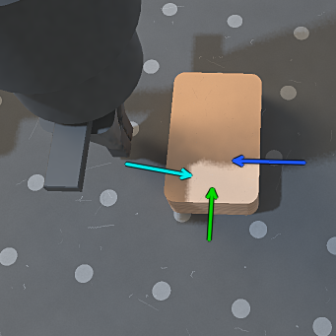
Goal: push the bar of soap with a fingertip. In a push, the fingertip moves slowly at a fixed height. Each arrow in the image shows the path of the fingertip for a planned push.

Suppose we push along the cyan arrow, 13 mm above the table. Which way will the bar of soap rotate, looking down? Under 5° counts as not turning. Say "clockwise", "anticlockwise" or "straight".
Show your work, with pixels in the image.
The push goes from (126, 163) to (189, 175).
In the image, it goes mostly right.
The center of mass is at (216, 142).
The push's line passes below the center of mass.
Pushing right, below the center of mass, turns it counterclockwise.
Answer: anticlockwise
